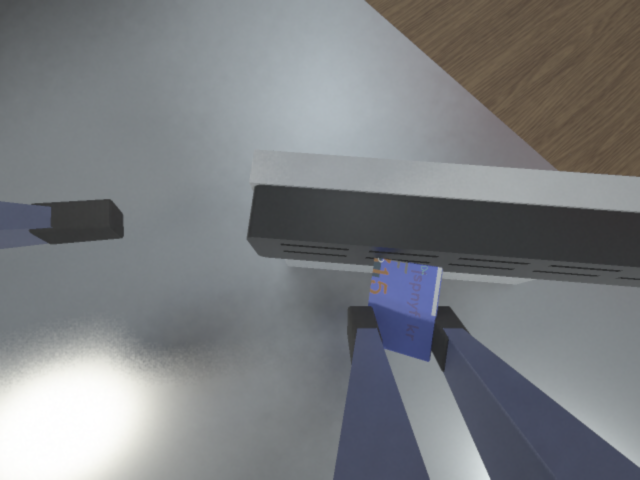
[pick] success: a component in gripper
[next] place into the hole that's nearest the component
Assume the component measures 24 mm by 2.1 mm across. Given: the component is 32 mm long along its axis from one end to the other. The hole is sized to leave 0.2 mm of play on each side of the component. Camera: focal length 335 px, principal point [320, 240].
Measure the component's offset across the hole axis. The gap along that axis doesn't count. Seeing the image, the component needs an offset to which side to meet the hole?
The left
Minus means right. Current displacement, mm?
-1.4 mm
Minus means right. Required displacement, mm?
1.4 mm
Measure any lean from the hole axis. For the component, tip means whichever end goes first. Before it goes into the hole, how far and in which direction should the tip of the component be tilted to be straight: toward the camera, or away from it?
16° away from the camera
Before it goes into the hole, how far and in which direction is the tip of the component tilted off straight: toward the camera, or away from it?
16° toward the camera
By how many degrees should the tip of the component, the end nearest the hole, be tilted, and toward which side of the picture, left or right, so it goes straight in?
7° to the left
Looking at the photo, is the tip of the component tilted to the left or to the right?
To the right.
